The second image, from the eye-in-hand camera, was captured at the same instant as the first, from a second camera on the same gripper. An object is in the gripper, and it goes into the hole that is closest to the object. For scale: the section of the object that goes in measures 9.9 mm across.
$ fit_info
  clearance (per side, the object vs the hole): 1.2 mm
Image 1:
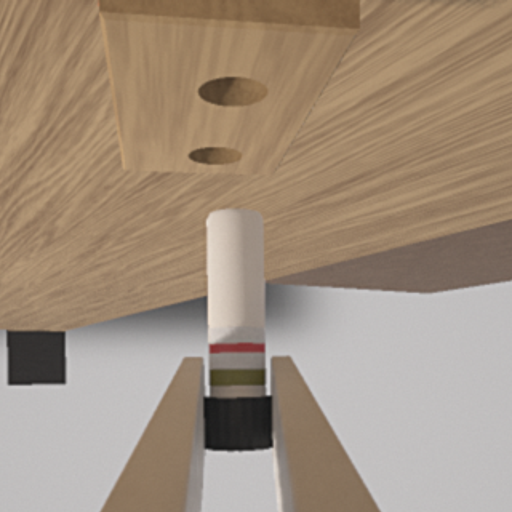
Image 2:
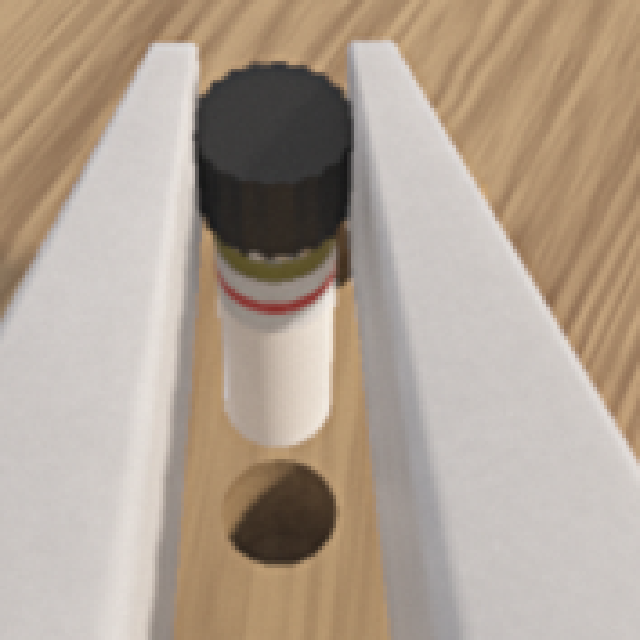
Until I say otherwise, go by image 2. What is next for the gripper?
It's lined up and straight, so slide it straight in.
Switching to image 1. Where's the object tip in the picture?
(235, 215)
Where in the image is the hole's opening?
(233, 92)
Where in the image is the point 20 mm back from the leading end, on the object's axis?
(236, 329)
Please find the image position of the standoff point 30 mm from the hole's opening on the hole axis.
(235, 265)
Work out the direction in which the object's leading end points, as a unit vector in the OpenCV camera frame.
[-0.02, -1.00, -0.02]
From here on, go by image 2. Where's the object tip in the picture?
(277, 405)
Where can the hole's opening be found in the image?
(279, 511)
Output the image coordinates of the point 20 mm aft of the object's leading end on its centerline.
(276, 282)
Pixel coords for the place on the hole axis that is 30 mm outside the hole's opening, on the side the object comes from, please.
(277, 356)
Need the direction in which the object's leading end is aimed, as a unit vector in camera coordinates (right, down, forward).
[-0.01, 0.67, 0.74]
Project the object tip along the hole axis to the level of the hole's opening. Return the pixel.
(279, 509)
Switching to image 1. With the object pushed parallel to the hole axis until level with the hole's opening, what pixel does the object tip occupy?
(233, 93)
